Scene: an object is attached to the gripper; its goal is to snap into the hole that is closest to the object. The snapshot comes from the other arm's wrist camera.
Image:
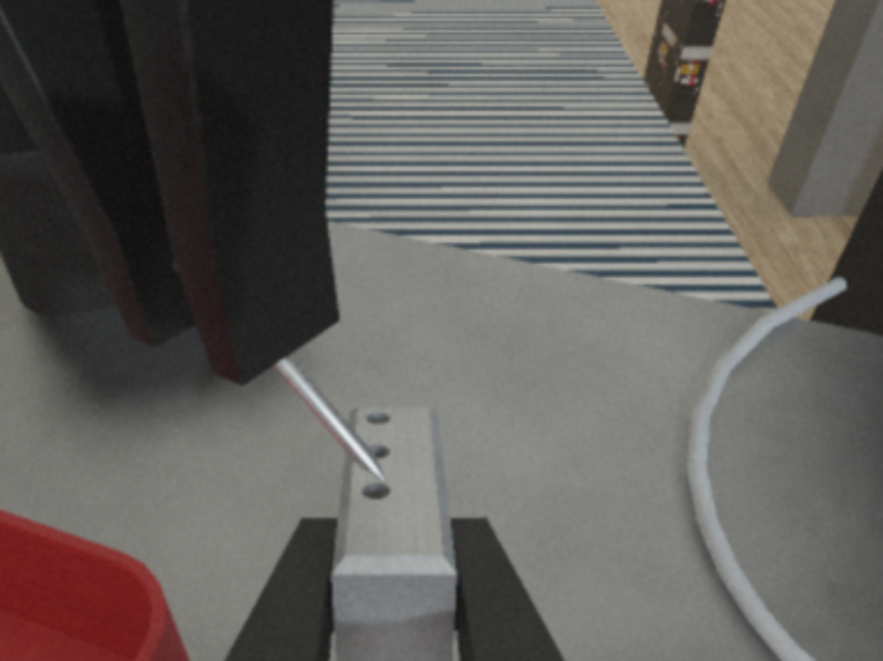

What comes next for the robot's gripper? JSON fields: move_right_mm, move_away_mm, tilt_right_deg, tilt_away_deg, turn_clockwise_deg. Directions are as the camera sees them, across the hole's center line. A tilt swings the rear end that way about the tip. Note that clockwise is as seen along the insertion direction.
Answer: {"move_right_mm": -1.7, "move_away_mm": 0.3, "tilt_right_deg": 40, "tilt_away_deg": -27, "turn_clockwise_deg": 0}
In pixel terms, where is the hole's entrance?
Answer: (376, 491)
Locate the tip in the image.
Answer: (386, 483)
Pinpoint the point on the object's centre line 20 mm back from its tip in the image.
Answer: (306, 389)
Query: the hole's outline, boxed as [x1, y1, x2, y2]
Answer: [361, 483, 390, 499]
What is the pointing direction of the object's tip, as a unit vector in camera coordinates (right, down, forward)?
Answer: [0.65, 0.76, 0.01]
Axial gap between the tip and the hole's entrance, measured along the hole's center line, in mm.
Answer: 2 mm
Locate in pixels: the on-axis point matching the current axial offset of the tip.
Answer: (376, 482)
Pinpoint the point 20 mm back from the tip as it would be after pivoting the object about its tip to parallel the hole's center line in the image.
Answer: (385, 371)
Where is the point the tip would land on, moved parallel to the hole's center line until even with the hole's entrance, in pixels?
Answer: (386, 491)
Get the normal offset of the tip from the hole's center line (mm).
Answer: 2 mm
